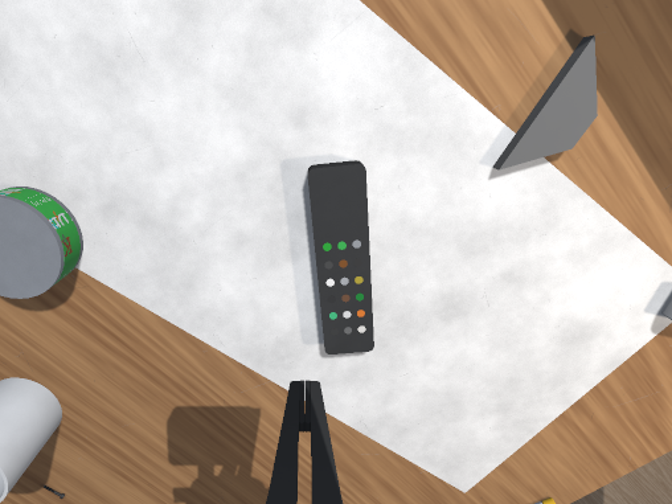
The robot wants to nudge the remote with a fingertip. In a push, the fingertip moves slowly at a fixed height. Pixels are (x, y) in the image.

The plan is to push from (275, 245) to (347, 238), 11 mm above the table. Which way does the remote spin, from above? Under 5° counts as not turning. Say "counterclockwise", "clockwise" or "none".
clockwise
